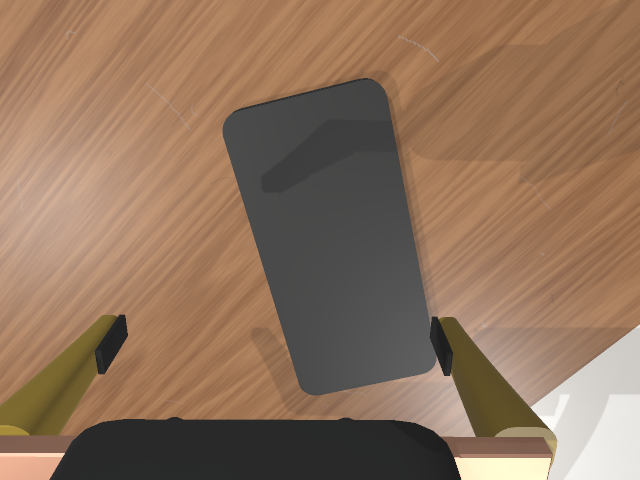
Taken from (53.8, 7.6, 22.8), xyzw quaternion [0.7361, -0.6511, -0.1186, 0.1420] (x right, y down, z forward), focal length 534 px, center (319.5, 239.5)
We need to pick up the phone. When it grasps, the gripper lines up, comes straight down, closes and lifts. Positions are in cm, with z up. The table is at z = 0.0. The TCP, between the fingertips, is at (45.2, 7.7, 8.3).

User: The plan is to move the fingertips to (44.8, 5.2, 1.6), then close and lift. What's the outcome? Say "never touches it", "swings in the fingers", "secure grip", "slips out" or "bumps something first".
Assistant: never touches it

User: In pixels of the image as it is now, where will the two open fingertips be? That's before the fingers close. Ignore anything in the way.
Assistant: (235, 260) and (452, 261)
